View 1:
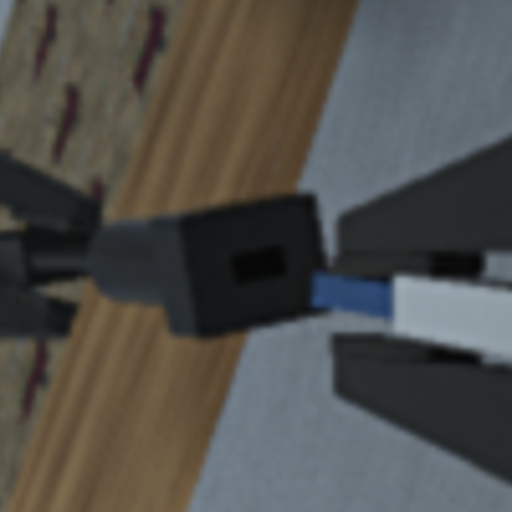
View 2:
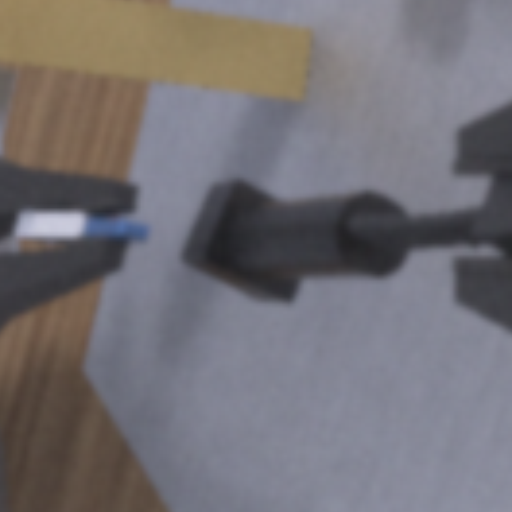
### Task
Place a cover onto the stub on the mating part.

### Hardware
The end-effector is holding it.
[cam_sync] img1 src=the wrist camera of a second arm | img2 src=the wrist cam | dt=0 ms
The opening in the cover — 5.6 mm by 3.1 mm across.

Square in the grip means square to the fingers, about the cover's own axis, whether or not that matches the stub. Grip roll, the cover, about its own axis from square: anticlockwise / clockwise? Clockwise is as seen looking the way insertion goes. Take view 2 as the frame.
clockwise
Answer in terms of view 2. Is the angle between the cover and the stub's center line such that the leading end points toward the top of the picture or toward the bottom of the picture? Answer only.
down
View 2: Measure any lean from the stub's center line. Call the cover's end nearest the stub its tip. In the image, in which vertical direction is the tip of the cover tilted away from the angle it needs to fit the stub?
Down
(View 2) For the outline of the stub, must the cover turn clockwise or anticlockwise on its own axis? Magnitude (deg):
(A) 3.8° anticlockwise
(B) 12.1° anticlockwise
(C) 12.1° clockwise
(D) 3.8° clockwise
B
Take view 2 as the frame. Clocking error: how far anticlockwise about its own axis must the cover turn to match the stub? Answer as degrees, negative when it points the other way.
+12.1
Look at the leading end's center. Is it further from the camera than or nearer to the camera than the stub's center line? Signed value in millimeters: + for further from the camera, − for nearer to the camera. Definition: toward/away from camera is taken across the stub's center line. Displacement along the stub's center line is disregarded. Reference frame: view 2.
+3.9
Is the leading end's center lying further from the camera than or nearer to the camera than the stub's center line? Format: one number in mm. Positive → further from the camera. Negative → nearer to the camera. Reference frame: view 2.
+3.9
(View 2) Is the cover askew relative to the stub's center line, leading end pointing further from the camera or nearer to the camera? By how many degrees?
further, 1.0°
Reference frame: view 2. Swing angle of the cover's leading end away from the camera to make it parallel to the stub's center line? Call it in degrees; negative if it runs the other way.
-1.0
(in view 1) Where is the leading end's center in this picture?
x=258, y=265
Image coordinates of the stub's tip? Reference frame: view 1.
x=339, y=289
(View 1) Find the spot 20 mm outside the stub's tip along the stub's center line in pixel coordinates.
x=255, y=276
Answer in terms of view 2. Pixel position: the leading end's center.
x=238, y=243
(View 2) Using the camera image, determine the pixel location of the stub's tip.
x=135, y=230
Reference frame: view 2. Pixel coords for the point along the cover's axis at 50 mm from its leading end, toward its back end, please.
x=421, y=231
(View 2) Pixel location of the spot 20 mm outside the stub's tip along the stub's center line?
x=185, y=231
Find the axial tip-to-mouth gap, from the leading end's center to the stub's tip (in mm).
30.2 mm
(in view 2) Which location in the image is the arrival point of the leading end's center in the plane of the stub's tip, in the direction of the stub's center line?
x=158, y=240
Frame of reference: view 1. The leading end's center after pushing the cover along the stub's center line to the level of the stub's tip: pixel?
x=385, y=283
